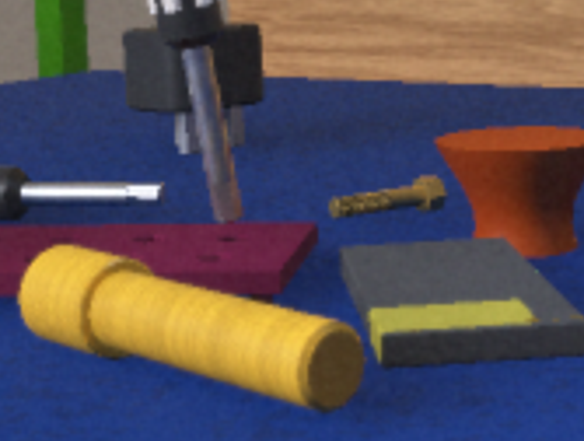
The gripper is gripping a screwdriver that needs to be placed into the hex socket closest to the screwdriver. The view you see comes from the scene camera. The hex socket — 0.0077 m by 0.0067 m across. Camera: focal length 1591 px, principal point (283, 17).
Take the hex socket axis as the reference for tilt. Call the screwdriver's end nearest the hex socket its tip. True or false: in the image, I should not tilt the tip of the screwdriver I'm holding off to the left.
False
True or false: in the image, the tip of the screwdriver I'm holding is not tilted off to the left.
True
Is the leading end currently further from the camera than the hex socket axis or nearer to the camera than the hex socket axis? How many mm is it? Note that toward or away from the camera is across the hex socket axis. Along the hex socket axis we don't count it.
Unclear from this view: probably between 11.0 mm nearer and 8.0 mm further. A closer look or another angle would help.
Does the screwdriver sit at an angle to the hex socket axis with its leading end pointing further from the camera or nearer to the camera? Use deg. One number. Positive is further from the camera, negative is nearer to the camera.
2
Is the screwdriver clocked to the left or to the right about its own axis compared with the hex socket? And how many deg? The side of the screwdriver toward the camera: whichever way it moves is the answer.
Unclear from this view: somewhere between 68° left and 12° left. A closer look or another angle would help.
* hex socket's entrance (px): (233, 237)
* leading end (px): (229, 219)
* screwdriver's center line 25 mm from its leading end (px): (210, 121)
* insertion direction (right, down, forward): [0.05, 1.00, 0.06]
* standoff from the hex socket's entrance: 4.8 mm
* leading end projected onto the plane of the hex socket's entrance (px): (230, 238)
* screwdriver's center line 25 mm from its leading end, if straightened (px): (224, 119)
